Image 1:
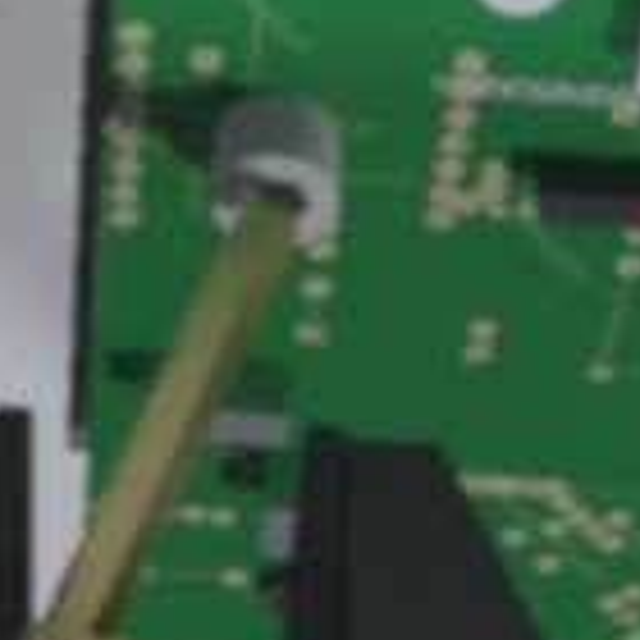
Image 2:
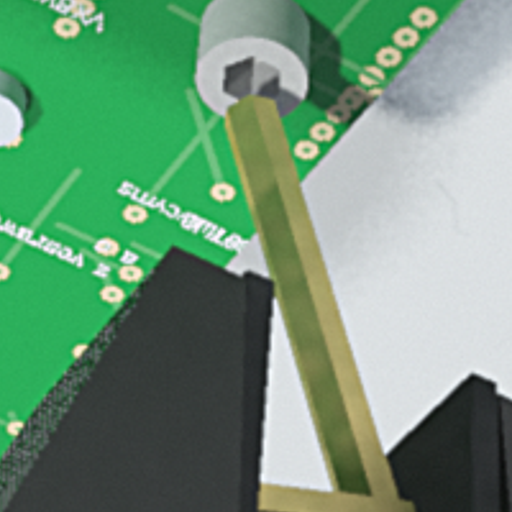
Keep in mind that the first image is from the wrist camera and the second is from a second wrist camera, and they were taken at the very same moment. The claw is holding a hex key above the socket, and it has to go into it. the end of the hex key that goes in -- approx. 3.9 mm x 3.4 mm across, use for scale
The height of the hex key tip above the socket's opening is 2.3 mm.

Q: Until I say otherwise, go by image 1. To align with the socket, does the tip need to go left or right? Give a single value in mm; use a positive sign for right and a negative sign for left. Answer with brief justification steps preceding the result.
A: Tip at (269, 221), socket at (274, 202)
Gap along the axis ≈ 2.3 mm
Pushed straight in, it lands at (270, 194)
Its miss has a component of 4.5 px left
Scale that way ≈ 16.41 px/mm
Offset = 4.5 / 16.41 = 0.3 mm
Final answer: 0.3

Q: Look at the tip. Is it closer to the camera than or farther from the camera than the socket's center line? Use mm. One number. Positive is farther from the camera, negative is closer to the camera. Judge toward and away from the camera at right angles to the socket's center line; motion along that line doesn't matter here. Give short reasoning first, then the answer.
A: Image 1: tip at (269, 221), socket at (274, 202)
Image 2: tip at (249, 111), socket at (251, 81)
Let g be the gap along the axis, d the offset away from image 1's camera, and s the offset to the right in image 1
s ≈ -0.3 mm
In image 1 it looks 1.1 mm out along the axis: 0.69 g + 0.72 d = 1.1
In image 2 it looks 2.0 mm out along the axis: 0.64 g - 0.7 d - 0.32 s = 2.0
Solving: g = 2.3 mm, d = -0.6 mm
Final answer: -0.6

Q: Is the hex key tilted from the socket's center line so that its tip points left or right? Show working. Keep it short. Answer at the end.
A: Tip at (269, 221)
30 mm back along its center line: (91, 599)
If it were straight, that would be at (259, 621)
The difference has a component of 169.0 px left
At about 19.08 px/mm, that's 169.0 / 19.08 = 8.9 mm
Its tail end leans asin(8.9 / 30) = 17° that way, so its tip points right
Final answer: right
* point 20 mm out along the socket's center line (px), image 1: (268, 451)
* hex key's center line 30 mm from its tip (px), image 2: (357, 469)
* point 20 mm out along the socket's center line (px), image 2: (237, 284)
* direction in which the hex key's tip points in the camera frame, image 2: [-0.27, -0.78, 0.56]
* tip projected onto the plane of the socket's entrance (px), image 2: (250, 89)

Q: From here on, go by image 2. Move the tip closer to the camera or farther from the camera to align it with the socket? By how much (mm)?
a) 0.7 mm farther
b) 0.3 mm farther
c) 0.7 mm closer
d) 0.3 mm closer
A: c
